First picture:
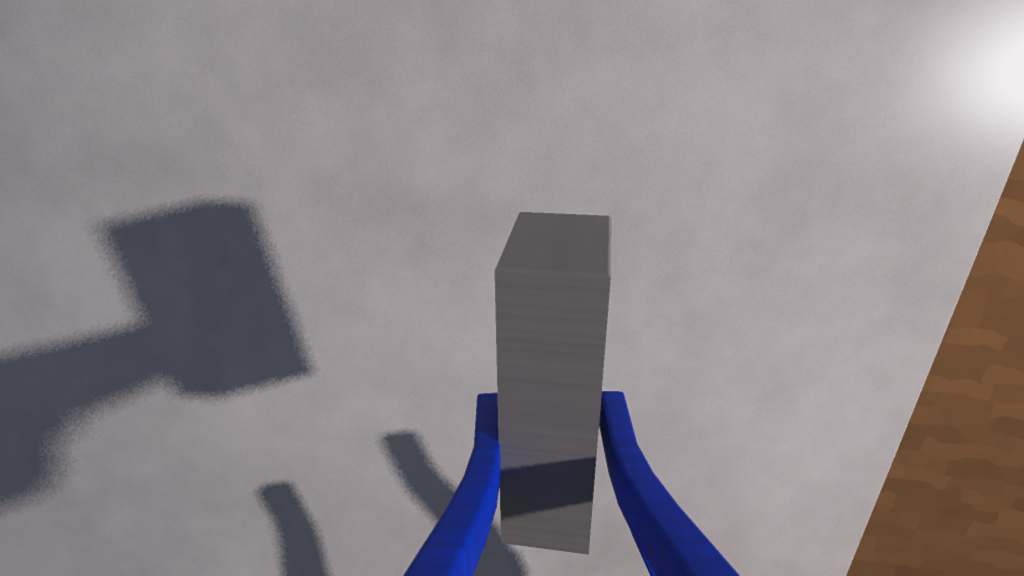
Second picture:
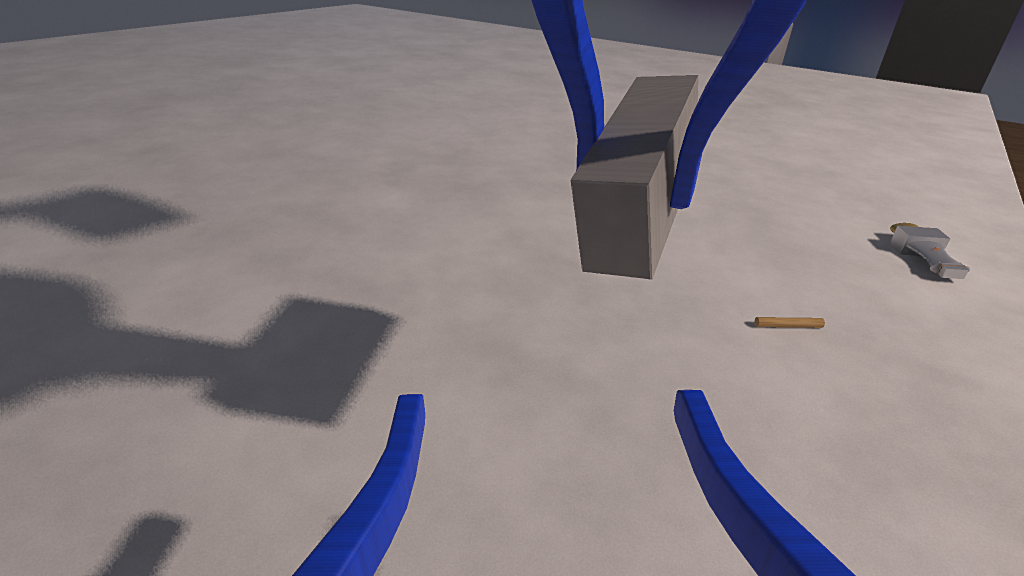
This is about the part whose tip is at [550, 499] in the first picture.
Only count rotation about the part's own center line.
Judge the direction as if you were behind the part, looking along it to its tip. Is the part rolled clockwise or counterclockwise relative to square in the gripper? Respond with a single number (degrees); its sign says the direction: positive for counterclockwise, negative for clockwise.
-9.4

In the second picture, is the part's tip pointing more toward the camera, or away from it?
Toward

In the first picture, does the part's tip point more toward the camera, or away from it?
Away
